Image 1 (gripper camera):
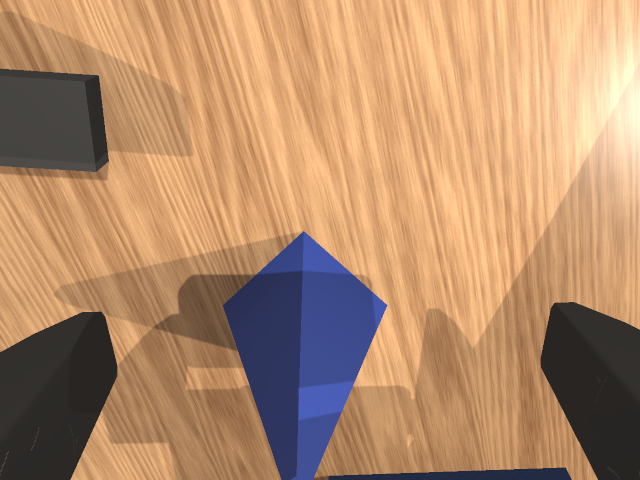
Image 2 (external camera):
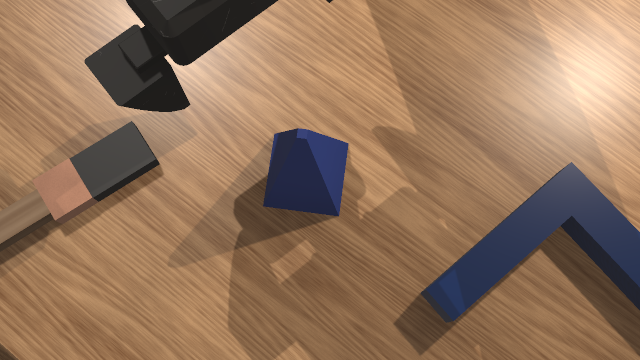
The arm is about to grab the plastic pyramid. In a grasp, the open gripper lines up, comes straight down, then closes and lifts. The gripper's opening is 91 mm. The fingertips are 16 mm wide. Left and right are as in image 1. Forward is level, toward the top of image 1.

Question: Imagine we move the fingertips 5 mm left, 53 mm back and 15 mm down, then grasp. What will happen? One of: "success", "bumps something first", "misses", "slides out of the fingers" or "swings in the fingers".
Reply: success

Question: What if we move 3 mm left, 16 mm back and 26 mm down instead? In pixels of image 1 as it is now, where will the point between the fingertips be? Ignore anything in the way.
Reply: (313, 326)

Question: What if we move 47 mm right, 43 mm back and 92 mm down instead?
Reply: (441, 284)

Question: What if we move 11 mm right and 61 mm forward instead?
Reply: (397, 24)

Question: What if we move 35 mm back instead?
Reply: (326, 456)

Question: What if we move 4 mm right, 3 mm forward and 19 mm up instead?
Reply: (353, 394)

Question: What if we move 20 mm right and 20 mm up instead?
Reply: (441, 409)

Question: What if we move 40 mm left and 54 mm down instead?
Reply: (193, 227)

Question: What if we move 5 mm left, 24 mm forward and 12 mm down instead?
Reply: (302, 212)
